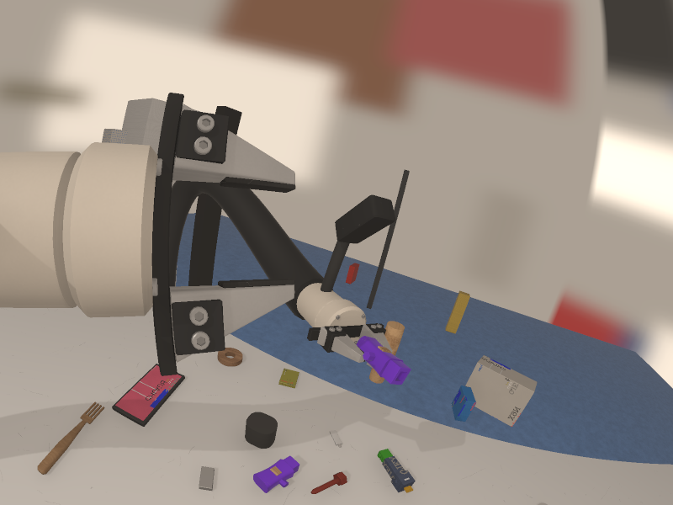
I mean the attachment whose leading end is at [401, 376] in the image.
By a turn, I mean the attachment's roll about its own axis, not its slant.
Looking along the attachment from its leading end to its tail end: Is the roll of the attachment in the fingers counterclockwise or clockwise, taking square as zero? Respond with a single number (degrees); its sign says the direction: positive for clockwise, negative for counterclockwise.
16

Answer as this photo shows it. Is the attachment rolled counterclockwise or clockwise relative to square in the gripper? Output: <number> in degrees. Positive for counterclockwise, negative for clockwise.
-16
